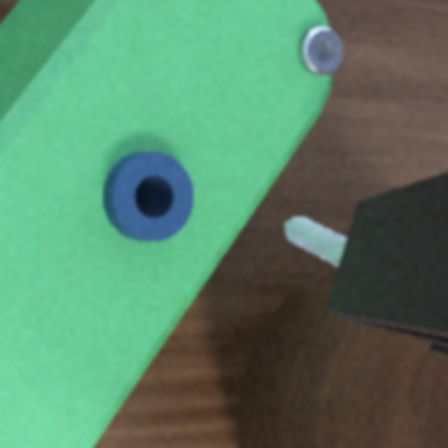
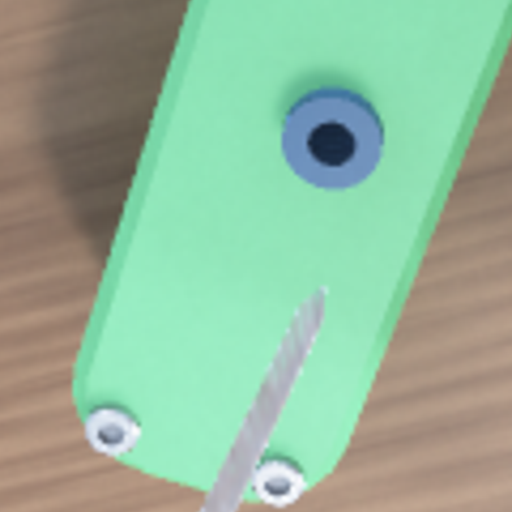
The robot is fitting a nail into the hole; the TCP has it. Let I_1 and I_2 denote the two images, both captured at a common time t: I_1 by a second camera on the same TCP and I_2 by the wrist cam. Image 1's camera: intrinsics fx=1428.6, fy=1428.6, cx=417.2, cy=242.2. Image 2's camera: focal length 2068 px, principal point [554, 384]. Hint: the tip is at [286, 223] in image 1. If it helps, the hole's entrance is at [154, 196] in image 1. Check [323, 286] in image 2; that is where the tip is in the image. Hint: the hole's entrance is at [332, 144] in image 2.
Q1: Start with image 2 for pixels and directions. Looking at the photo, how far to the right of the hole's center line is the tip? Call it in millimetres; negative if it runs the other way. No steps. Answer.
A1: 1
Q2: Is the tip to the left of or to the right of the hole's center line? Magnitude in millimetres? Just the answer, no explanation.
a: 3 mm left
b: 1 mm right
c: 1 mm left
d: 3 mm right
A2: b
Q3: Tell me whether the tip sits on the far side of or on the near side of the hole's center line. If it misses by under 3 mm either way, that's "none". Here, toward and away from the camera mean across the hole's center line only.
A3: none
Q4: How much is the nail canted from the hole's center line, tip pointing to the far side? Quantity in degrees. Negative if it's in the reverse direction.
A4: -14
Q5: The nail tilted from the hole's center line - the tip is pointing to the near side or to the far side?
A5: near side
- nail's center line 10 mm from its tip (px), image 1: [321, 241]
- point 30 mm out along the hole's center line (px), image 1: [318, 202]
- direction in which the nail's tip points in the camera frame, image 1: [-0.38, -0.16, 0.91]
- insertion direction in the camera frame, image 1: [-0.62, -0.04, 0.78]
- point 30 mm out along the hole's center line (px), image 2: [303, 300]
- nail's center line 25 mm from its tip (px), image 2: [224, 497]
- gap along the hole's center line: 24 mm
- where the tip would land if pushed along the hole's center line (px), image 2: [344, 162]
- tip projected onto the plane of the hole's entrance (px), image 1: [158, 216]
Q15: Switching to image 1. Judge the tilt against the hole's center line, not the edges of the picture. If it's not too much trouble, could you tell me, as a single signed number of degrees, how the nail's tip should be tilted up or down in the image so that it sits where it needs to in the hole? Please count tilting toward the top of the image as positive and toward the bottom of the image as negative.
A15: -7°
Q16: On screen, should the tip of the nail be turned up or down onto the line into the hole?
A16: down
